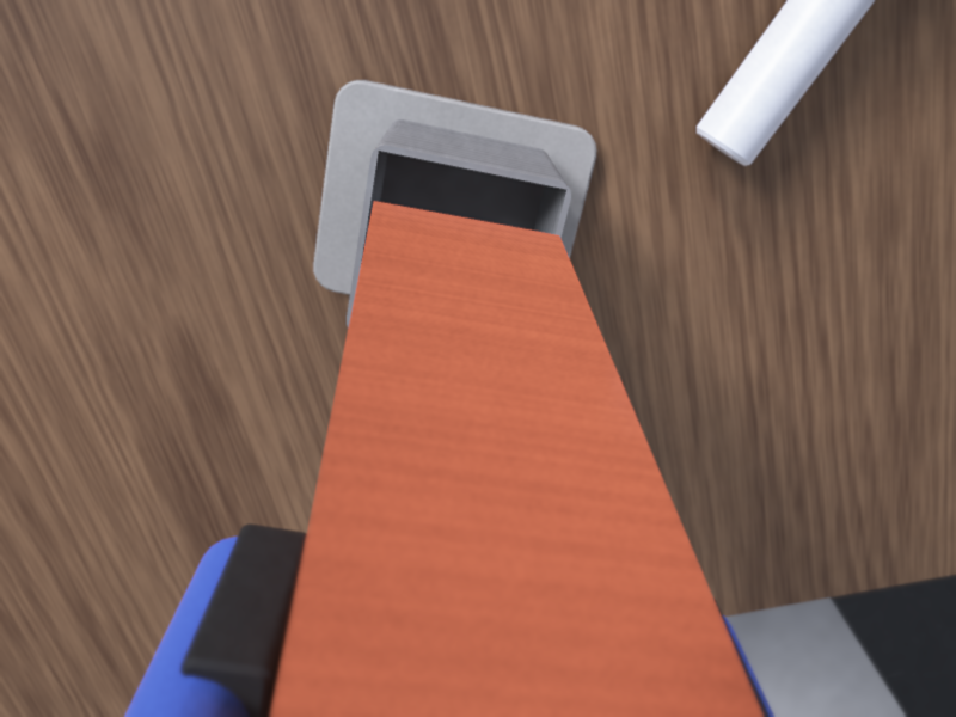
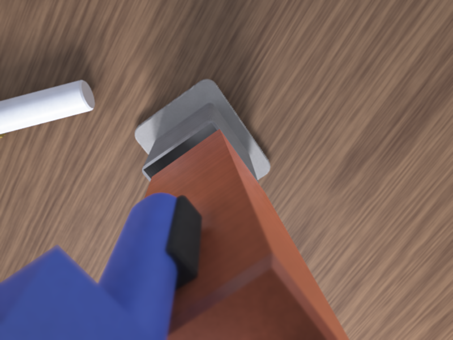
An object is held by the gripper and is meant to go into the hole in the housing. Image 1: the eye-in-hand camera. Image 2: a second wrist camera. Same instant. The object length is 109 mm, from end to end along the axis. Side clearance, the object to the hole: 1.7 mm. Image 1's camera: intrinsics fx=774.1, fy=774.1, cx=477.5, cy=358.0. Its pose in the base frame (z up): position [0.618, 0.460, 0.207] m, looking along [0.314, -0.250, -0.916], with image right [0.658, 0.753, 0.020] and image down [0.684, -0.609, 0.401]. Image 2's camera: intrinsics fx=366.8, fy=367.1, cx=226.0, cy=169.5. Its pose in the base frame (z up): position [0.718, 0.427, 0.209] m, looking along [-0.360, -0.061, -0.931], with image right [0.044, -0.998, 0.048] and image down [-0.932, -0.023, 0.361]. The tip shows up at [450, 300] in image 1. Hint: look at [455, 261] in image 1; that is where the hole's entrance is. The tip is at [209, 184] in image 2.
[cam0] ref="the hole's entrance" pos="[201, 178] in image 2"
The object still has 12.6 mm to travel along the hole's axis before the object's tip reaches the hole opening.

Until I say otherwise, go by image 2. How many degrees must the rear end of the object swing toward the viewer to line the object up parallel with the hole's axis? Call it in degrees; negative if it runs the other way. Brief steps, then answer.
If it were straight, the object would be seen about 23° from end-on
It's seen about 18° from end-on
Its rear end leans 23 - 18 = 5° toward the viewer, so its tip points away from the viewer
So: -5
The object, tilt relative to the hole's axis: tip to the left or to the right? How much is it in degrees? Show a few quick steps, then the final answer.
Tip at [209, 184]
50 mm back along its center line: [216, 234]
If it were straight, that would be at [210, 248]
The difference has a component of 6.1 px to the right
At about 3.23 px/mm, that's 6.1 / 3.23 = 1.9 mm
Its rear end leans asin(1.9 / 50) = 2° that way, so its tip points to the left
So: 2° left
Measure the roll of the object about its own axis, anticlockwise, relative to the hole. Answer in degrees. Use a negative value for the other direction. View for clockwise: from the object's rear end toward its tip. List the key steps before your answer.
Across its tip, its midline runs from [179, 205] to [240, 162]
Matched to the hole, that would run from [179, 205] to [240, 162]
So it's rolled about 0°
So: 0
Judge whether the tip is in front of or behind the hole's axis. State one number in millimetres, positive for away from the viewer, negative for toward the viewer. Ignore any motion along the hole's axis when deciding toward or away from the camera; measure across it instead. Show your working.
Image 2: tip at [209, 184], hole at [201, 178]
Image 1: tip at [450, 300], hole at [455, 261]
Let g be the gap along the axis, d the offset away from image 2's camera, and s the offset to the right in image 2
s ≈ 3.7 mm
In image 2 it looks 2.3 mm out along the axis: 0.38 g + 0.92 d - 0.03 s = 2.3
In image 1 it looks 7.8 mm out along the axis: 0.28 g - 0.69 d + 0.66 s = 7.8
Solving: g = 12.7 mm, d = -2.6 mm
So: -2.6
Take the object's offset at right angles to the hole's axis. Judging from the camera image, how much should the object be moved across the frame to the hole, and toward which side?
3.7 mm toward the left
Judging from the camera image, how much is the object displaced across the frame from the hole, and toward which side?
3.7 mm toward the right
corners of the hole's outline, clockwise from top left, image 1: [378, 150], [566, 189], [523, 359], [351, 328]
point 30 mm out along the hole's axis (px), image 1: [454, 309]
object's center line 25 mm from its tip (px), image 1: [453, 362]
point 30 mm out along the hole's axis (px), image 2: [200, 207]
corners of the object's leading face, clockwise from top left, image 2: [156, 176], [218, 132], [261, 191], [201, 232]
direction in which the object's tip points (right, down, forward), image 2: [-0.09, -0.27, 0.96]
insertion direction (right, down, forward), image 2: [-0.05, -0.36, 0.93]
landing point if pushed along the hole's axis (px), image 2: [209, 173]
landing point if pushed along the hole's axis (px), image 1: [450, 281]
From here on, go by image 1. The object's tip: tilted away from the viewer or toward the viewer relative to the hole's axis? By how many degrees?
5° toward
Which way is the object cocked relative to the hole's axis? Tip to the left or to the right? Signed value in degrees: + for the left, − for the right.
2
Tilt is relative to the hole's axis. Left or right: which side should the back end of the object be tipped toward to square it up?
Left
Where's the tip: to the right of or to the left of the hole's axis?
left
